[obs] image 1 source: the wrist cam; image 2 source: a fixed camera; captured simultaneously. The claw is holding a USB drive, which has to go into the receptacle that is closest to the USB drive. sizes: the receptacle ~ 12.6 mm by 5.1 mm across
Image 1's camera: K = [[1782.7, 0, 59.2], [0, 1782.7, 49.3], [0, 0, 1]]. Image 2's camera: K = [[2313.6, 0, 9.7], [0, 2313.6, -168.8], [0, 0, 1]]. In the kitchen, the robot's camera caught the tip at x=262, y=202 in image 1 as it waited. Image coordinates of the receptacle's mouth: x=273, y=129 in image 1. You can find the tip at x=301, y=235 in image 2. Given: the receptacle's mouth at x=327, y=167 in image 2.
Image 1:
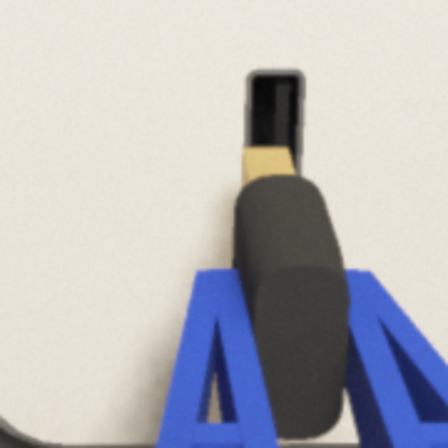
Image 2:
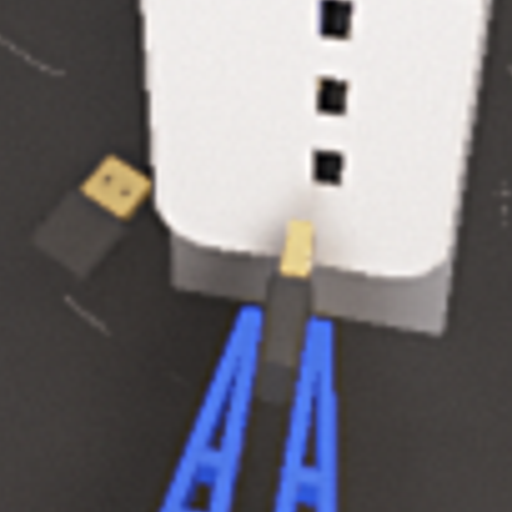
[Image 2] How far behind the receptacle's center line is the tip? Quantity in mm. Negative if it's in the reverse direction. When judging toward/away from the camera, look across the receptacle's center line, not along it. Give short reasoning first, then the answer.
Image 2: tip at x=301, y=235, receptacle at x=327, y=167
Image 1: tip at x=262, y=202, receptacle at x=273, y=129
Let g be the gap along the axis, d the offset away from image 2's camera, and s the offset to the right in image 2
s ≈ -2.5 mm
In image 2 it looks 13.1 mm out along the axis: 0.87 g + 0.49 d = 13.1
In image 1 it looks 6.6 mm out along the axis: 0.41 g + 0.86 d + 0.31 s = 6.6
Solving: g = 14.0 mm, d = 1.9 mm
So: 1.9
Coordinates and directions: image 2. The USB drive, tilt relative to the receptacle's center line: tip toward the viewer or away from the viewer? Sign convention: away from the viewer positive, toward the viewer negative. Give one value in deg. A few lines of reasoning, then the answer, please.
Tip at x=301, y=235
20 mm back along its center line: x=284, y=335
If it were straight, that would be at x=284, y=335
The difference has a component of 0.0 px toward the viewer
At about 2.46 px/mm, that's 0.0 / 2.46 = 0.0 mm
Its tail end leans asin(0.0 / 20) = 0° that way
So: 0
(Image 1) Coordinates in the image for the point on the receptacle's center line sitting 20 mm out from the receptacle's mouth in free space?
x=297, y=212
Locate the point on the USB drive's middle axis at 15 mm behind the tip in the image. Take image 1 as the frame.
x=280, y=273
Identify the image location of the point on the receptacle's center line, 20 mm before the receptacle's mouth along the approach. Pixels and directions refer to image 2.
x=311, y=263
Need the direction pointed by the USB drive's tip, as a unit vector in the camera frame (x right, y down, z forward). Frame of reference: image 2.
[0.23, -0.78, 0.58]
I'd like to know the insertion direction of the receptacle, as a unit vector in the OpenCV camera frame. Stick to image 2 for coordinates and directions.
[0.23, -0.78, 0.58]
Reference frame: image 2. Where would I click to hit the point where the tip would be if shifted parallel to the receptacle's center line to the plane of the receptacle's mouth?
x=313, y=169
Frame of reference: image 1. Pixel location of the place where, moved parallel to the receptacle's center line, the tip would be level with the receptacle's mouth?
x=248, y=145
